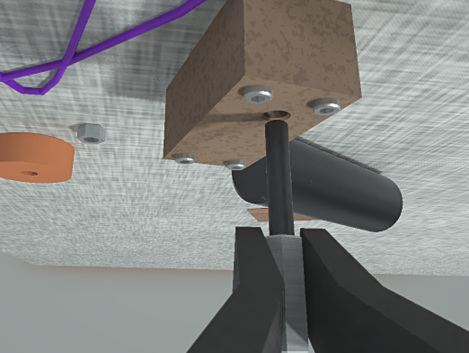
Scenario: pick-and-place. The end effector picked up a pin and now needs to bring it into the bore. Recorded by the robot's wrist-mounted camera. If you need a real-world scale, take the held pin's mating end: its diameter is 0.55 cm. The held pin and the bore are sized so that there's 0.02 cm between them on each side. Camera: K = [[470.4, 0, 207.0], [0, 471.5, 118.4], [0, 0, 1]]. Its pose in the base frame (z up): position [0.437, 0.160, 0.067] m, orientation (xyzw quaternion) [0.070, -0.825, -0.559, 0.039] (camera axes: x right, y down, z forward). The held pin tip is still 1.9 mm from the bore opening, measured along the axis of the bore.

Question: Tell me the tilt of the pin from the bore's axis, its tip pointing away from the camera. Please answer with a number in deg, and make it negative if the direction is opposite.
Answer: 2.2
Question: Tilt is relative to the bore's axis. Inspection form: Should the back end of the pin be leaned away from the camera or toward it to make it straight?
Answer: The back end should be leaned 2.2° away from the camera.
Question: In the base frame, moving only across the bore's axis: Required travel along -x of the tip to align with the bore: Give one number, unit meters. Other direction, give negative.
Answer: 0.000
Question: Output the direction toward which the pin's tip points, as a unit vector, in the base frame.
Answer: [-0.01, 0.04, -1.00]
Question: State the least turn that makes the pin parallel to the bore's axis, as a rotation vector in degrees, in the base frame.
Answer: [-2, 0, 0]
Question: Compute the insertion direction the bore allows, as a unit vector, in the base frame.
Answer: [0.00, 0.00, -1.00]
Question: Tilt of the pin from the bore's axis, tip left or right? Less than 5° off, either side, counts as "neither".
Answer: neither
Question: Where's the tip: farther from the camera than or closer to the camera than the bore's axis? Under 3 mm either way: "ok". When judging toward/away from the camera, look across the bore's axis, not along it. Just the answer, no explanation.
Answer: ok
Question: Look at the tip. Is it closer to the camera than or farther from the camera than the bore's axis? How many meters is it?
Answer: 0.000 m
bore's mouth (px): (276, 116)
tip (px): (276, 123)
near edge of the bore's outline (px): (275, 111)
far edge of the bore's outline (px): (276, 120)
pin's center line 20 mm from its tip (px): (280, 207)
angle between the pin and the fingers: 59.1°
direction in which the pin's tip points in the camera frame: [0.01, -0.91, 0.41]
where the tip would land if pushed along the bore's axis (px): (275, 116)
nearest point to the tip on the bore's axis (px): (276, 123)
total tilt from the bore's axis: 2.2°
